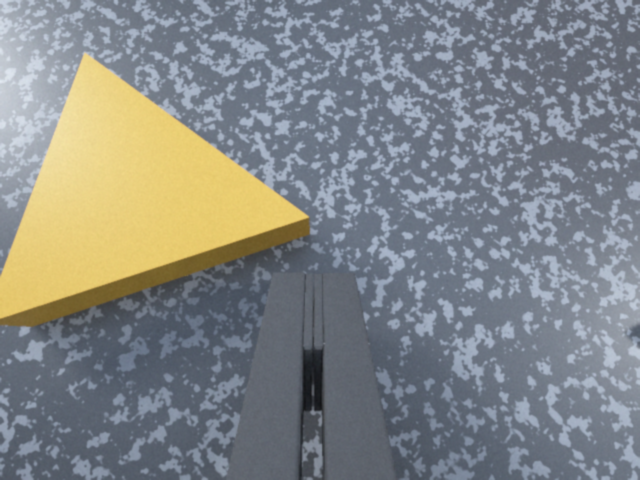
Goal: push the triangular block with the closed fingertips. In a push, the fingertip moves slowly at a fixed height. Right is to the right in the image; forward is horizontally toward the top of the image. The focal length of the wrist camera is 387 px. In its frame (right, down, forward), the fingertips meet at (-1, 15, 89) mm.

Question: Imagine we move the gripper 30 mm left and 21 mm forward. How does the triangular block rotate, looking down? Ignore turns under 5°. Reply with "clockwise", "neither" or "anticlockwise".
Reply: anticlockwise

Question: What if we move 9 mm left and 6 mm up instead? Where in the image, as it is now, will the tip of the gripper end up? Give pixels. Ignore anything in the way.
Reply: (273, 301)
